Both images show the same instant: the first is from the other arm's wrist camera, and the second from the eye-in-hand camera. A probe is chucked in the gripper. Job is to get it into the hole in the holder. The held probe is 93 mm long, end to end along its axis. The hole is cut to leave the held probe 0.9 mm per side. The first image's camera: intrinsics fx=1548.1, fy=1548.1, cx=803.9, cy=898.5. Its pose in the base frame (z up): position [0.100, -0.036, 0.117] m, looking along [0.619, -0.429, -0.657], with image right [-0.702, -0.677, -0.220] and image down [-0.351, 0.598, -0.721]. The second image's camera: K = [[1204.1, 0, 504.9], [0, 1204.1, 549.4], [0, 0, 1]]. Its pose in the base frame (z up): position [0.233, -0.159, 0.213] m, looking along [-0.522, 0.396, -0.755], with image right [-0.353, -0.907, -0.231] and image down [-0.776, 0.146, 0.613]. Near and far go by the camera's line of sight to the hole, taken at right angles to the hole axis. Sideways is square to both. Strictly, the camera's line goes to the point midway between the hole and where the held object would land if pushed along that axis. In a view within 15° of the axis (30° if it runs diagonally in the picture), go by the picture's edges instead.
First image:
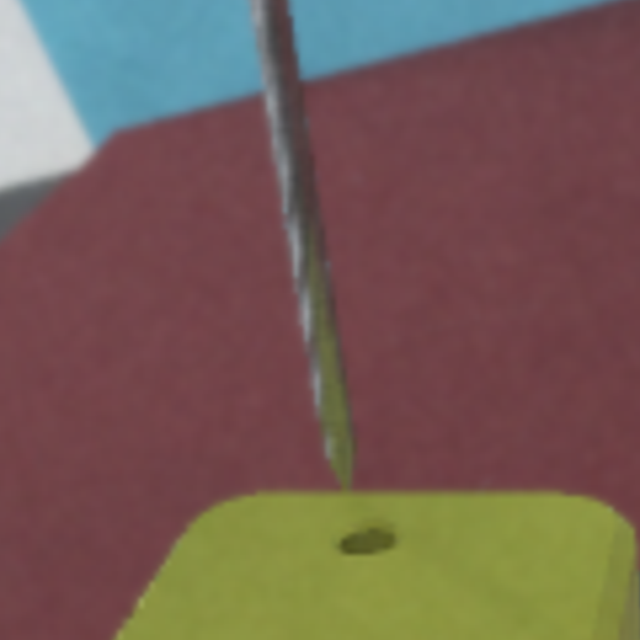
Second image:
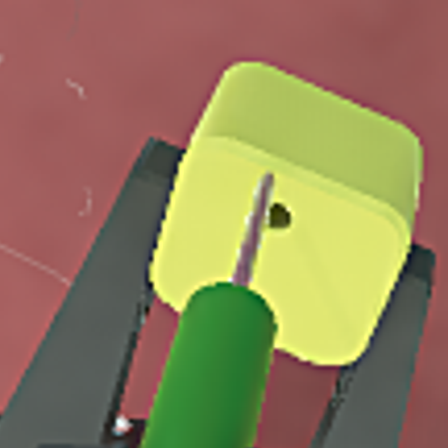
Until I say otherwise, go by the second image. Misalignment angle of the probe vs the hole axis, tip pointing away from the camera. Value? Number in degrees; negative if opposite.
1
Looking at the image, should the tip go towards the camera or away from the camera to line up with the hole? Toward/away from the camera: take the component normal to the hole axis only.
away
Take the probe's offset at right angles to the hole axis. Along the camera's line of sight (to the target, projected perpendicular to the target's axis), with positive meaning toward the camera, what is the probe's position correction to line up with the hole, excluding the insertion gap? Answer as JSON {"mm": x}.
{"mm": -6}
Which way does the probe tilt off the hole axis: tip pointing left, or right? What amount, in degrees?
left, 2 degrees
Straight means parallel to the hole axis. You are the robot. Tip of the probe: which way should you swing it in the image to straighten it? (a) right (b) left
a
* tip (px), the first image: [347, 492]
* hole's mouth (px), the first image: [367, 537]
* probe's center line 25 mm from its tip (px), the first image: [285, 101]
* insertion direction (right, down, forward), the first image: [0.00, 0.75, 0.66]
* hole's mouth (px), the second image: [276, 218]
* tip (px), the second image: [270, 171]
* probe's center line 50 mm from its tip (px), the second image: [209, 401]
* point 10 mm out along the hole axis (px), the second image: [263, 257]
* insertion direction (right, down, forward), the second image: [0.02, -0.68, 0.73]
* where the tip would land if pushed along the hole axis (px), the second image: [270, 170]
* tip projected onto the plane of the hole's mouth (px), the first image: [347, 494]
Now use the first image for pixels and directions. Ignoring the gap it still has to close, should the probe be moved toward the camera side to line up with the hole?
Yes
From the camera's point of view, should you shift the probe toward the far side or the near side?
The near side
